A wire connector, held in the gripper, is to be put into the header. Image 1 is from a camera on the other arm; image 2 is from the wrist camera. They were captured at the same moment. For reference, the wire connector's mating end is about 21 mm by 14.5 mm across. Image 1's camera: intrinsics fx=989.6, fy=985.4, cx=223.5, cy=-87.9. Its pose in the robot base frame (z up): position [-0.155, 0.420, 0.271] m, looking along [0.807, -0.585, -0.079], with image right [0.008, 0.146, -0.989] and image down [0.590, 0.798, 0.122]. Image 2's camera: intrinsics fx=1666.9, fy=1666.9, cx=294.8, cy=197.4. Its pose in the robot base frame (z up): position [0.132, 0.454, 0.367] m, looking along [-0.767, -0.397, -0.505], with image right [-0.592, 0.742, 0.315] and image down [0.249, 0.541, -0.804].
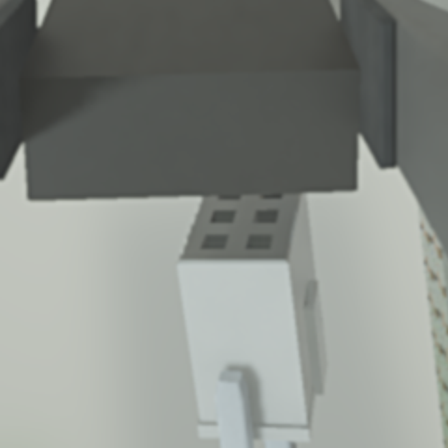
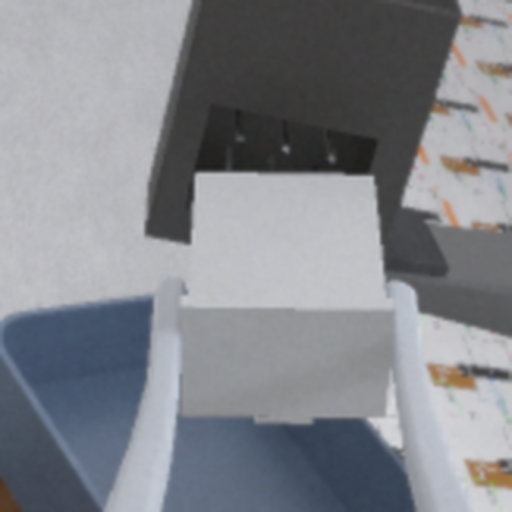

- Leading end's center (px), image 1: (244, 216)
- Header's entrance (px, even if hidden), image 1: (241, 134)
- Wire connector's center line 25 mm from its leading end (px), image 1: (264, 370)
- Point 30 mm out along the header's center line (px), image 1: (243, 327)
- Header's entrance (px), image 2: (280, 174)
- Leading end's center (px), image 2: (283, 223)
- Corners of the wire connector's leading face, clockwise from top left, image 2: (195, 171), (373, 174), (366, 273), (195, 270)
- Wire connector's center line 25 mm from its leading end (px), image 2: (285, 354)
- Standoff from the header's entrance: 12 mm
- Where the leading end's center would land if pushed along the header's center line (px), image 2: (279, 176)
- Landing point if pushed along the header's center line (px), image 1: (244, 134)

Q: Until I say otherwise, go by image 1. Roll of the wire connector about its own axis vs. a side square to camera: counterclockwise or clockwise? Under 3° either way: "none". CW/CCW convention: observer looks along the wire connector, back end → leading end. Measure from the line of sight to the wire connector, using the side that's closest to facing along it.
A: Counterclockwise

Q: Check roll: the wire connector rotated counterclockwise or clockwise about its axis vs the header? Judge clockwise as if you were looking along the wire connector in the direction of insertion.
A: Counterclockwise

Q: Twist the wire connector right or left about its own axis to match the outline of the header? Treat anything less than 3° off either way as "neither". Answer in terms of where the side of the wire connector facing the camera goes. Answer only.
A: Right

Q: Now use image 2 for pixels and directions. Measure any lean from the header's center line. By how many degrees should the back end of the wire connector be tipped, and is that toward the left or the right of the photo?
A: 2°, toward the right.
